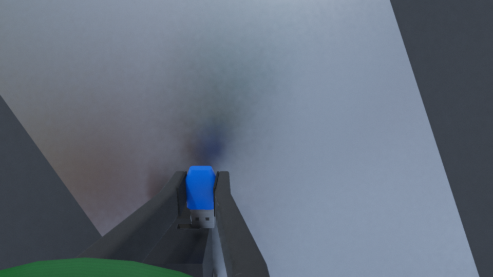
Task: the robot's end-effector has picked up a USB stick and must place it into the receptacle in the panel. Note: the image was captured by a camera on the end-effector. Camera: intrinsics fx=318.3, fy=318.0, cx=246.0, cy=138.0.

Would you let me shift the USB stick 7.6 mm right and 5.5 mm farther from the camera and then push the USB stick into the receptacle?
No. That move goes the wrong way. Tilt the USB stick's tail end 2° farther from the camera, pivoting on its tip. Move the USB stick 7.6 mm left and 5.5 mm farther from the camera. Then push it straight in.
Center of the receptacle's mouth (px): [188, 226]
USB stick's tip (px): [203, 225]
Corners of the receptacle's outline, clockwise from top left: [178, 223], [200, 223], [199, 228], [176, 228]
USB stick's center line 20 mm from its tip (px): [201, 192]
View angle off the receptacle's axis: 58°
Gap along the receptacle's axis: 2.9 mm
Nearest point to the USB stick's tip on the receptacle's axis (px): [188, 221]
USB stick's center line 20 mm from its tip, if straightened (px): [201, 191]
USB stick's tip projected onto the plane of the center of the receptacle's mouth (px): [203, 230]
